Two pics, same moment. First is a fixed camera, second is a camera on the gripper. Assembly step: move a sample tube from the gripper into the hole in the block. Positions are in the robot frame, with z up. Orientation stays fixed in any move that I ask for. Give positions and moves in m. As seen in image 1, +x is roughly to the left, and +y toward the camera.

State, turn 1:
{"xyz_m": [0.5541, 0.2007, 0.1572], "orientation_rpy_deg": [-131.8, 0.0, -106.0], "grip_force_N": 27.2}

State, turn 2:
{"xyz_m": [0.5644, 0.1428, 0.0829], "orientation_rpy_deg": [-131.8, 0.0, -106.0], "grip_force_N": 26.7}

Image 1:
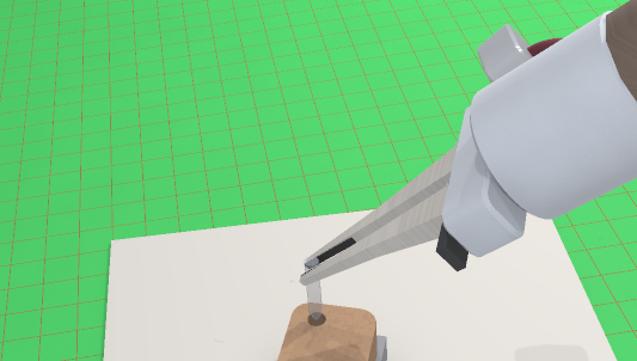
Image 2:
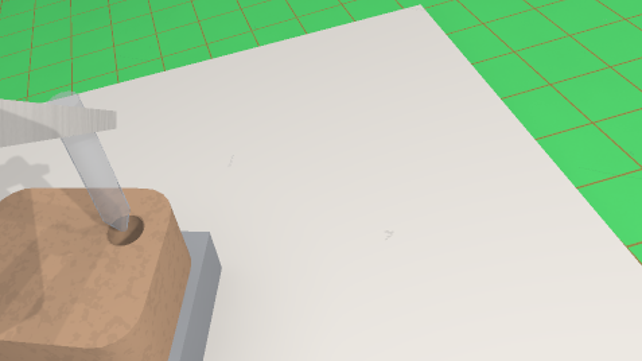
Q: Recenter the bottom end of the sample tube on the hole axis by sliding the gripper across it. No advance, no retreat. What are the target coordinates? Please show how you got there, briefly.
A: Now at [0.5644, 0.1428, 0.0829]
Move by [-0.0001, -0.0003, 0.0000]
x: 0.5644 - 0.0001 = 0.5643
y: 0.1428 - 0.0003 = 0.1425
z: 0.0829 + 0.0000 = 0.0829
Answer: [0.5643, 0.1425, 0.0829]

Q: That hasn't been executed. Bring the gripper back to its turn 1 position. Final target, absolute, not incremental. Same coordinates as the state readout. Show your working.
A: Now at [0.5644, 0.1428, 0.0829]
Move by [-0.0103, 0.0579, 0.0743]
x: 0.5644 - 0.0103 = 0.5541
y: 0.1428 + 0.0579 = 0.2007
z: 0.0829 + 0.0743 = 0.1572
Answer: [0.5541, 0.2007, 0.1572]

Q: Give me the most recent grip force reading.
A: 26.7 N
